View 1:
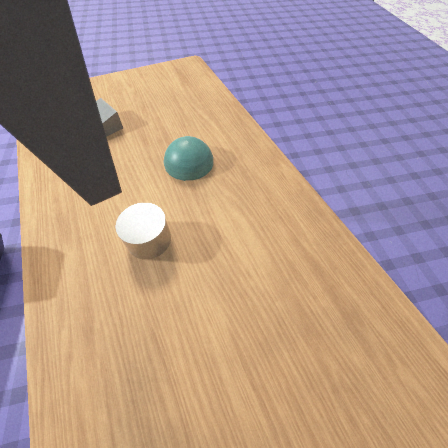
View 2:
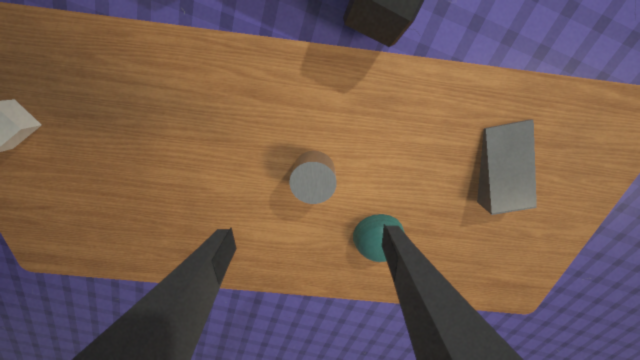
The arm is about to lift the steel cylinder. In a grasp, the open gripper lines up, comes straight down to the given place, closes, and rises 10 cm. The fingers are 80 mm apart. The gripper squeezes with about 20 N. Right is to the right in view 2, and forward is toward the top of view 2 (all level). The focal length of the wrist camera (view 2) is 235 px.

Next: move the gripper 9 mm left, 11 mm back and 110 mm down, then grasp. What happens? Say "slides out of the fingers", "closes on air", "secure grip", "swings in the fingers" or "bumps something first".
secure grip
